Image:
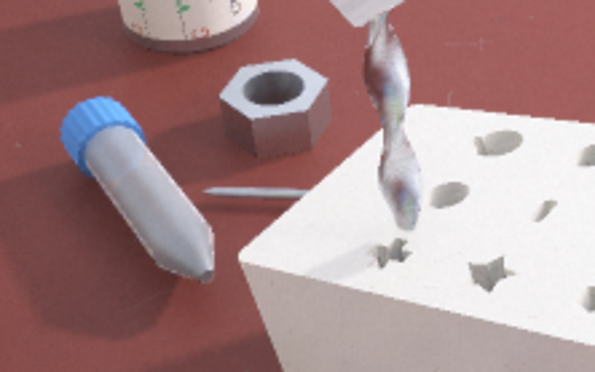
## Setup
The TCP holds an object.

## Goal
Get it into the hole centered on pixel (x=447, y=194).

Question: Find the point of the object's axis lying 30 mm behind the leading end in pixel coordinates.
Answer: x=384, y=63
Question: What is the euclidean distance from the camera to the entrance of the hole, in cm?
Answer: 21.0 cm
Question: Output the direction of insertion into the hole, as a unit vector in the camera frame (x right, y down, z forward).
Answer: [0.22, 0.85, 0.48]
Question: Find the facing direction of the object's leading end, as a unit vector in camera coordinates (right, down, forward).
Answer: [0.10, 0.92, 0.38]
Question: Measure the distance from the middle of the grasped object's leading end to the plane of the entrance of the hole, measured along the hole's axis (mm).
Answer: 3.0 mm
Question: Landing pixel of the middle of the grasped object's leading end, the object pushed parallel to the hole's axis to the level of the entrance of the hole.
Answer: x=409, y=236
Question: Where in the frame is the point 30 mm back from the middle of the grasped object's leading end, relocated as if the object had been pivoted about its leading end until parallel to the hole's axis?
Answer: x=359, y=74
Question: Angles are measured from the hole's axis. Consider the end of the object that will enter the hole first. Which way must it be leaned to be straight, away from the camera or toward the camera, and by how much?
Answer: Away from the camera, 5.0°
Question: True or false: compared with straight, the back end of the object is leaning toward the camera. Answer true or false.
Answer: false
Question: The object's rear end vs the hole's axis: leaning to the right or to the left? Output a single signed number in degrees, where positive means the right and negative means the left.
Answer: 8.3
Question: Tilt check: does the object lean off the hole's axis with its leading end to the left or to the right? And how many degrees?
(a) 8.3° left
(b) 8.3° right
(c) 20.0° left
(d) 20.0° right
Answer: a
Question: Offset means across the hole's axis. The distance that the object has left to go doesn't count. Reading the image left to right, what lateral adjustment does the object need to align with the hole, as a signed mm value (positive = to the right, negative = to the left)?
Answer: +8.7 mm
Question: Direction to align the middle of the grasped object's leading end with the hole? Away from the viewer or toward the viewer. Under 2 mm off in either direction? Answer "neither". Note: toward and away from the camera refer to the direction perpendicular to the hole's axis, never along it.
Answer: away
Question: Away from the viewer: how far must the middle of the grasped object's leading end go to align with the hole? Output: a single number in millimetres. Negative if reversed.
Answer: 10.1
